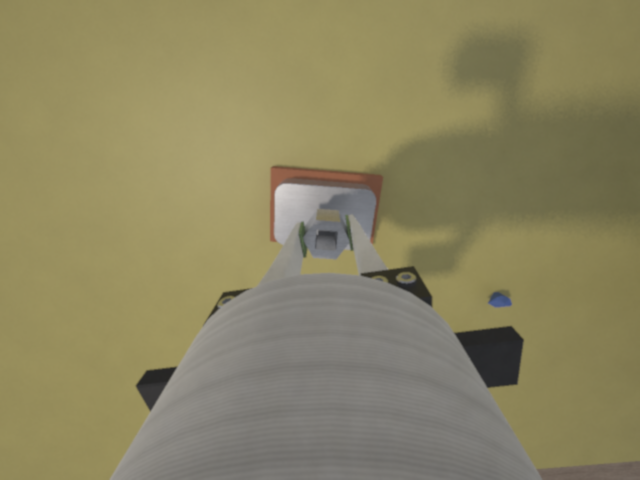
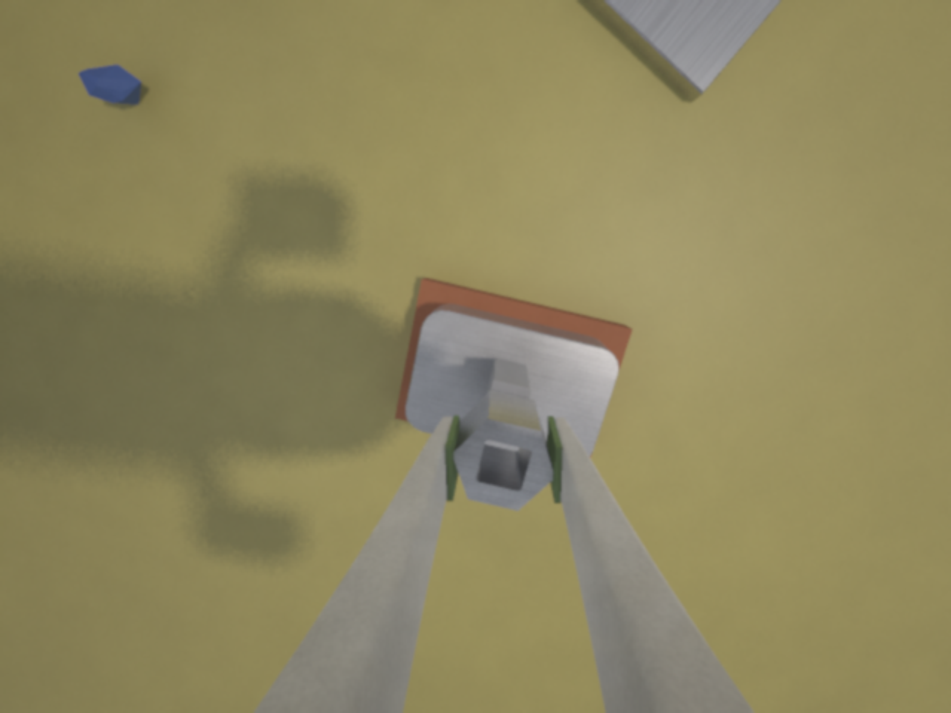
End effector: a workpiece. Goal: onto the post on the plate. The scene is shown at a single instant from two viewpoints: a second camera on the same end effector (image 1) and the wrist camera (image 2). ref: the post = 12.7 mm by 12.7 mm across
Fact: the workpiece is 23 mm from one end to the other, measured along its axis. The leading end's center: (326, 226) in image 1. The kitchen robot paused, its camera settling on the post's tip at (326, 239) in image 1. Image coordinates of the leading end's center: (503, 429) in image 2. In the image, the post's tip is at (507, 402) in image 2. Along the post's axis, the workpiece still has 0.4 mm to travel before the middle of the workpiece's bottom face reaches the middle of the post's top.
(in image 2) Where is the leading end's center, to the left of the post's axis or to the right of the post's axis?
left
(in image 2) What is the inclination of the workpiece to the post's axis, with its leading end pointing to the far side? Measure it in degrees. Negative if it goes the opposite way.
0
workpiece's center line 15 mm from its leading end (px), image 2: (503, 452)
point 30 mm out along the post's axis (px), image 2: (508, 447)
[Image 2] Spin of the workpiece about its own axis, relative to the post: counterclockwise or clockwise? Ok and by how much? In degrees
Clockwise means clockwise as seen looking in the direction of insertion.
0°
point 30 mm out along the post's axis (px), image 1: (326, 259)
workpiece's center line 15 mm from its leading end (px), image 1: (326, 235)
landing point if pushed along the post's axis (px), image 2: (503, 429)
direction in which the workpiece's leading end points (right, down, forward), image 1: [0.00, -0.37, 0.93]
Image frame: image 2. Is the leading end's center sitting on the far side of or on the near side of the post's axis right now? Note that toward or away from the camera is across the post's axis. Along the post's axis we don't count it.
far side
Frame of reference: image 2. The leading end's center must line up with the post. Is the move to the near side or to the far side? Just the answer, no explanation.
near side
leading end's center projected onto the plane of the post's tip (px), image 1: (326, 226)
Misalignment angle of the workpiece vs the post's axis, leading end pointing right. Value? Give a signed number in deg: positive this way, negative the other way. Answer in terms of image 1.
0
